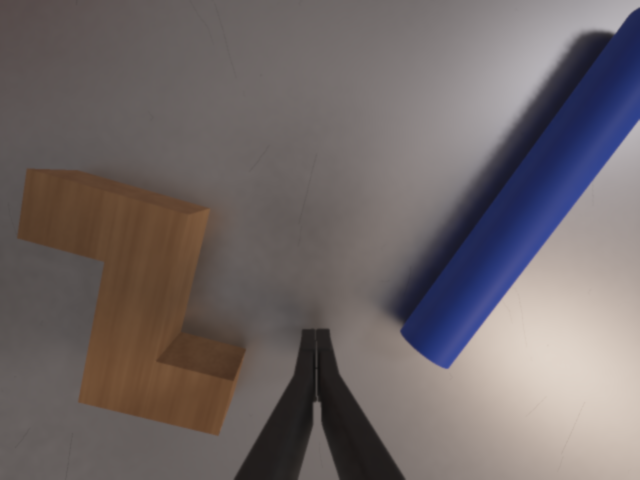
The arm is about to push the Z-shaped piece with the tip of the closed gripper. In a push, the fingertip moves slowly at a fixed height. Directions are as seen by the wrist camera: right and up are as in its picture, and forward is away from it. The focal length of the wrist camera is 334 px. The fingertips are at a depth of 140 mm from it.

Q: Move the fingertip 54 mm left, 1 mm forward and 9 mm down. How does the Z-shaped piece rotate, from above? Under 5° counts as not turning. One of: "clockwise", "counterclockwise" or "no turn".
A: clockwise
